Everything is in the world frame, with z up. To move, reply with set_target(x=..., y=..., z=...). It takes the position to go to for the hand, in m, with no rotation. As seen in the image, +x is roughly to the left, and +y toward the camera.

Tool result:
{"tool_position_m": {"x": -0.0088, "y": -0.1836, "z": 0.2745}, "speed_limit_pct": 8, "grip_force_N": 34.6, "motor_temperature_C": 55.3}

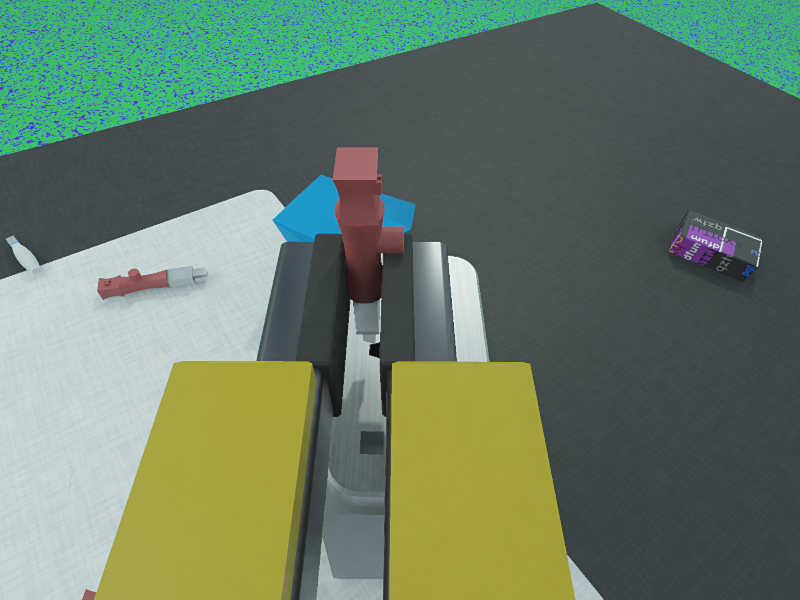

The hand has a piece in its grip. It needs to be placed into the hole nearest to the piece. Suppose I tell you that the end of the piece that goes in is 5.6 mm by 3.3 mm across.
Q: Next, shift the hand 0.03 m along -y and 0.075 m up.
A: set_target(x=-0.0088, y=-0.2136, z=0.3495)
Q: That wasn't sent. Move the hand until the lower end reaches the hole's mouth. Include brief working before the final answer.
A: Now at {"x": -0.0088, "y": -0.1836, "z": 0.2745}
Move by {"x": -0.0017, "y": -0.0017, "z": -0.0095}
x: -0.0088 - 0.0017 = -0.0105
y: -0.1836 - 0.0017 = -0.1853
z: 0.2745 - 0.0095 = 0.2650
Answer: set_target(x=-0.0105, y=-0.1853, z=0.2650)
